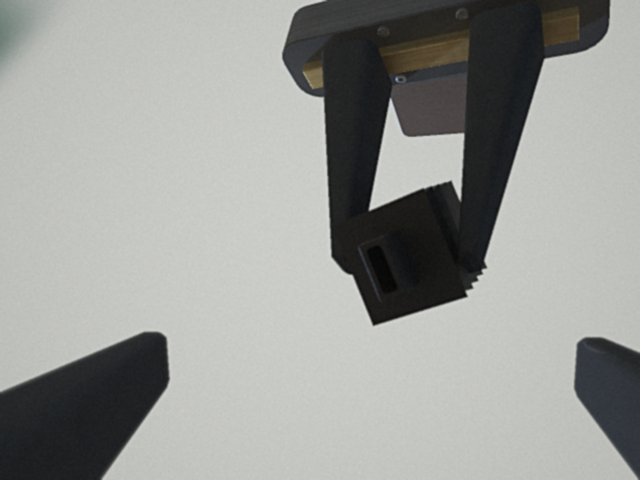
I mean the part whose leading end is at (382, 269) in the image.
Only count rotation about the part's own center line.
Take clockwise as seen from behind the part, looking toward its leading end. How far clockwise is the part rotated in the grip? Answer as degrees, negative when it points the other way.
17.9

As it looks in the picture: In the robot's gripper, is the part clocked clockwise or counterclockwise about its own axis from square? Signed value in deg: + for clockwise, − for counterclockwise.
-17.9

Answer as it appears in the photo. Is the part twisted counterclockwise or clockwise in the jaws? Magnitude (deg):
17.9° counterclockwise
